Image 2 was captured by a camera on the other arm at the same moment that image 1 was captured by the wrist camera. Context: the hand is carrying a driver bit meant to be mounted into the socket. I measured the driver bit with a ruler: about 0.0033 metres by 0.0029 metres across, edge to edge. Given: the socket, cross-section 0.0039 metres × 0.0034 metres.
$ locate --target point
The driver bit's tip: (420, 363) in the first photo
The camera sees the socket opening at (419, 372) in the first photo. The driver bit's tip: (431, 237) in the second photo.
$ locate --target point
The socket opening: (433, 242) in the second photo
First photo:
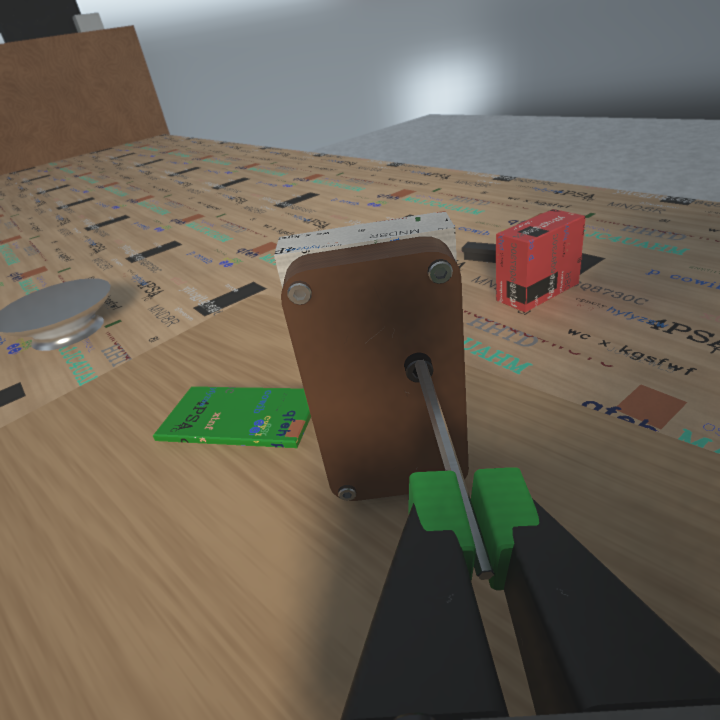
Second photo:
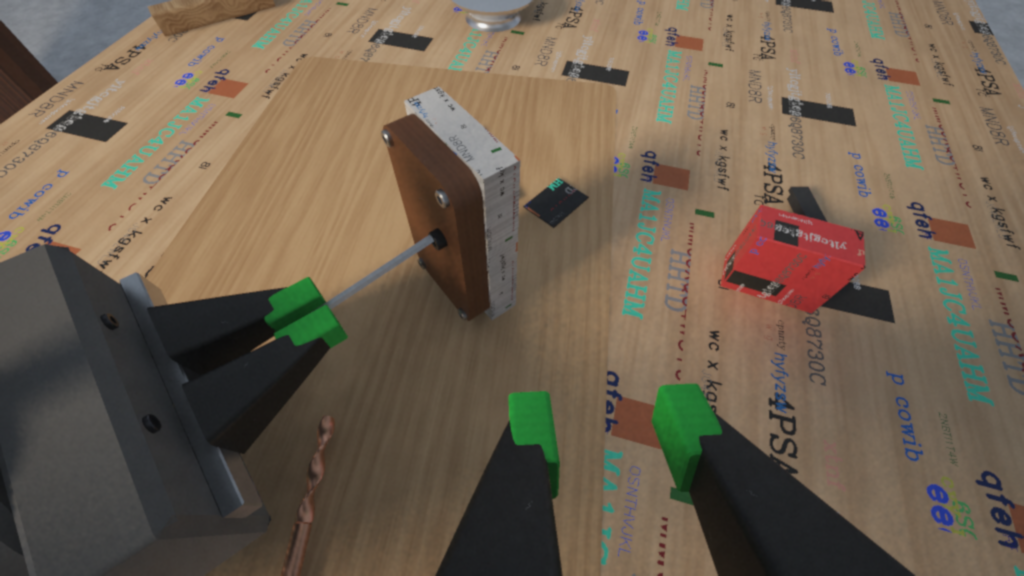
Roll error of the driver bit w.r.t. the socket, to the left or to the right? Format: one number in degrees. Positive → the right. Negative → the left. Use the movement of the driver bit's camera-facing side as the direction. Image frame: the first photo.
7
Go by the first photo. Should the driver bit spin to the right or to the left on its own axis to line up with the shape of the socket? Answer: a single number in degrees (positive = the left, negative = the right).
7
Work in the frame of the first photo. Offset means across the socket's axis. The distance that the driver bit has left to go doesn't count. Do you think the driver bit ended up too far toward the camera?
Yes
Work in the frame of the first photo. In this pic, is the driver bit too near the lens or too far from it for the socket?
Too near
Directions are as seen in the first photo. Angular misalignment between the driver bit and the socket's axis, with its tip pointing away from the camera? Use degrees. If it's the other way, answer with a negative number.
-4
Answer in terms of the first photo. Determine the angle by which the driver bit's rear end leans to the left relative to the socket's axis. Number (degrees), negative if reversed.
-2
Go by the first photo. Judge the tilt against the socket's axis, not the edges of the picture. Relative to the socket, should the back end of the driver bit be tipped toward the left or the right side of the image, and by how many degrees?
Toward the left side, 2 degrees
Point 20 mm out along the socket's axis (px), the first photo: (430, 418)
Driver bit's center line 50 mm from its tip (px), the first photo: (468, 517)
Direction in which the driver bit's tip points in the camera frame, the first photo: [-0.09, -0.60, 0.80]
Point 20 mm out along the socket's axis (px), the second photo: (386, 268)
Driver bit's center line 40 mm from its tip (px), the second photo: (337, 299)
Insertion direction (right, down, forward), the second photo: [0.80, -0.51, 0.33]
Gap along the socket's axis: 0.3 mm
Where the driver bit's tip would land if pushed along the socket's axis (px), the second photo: (432, 237)
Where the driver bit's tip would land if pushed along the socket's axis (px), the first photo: (420, 363)
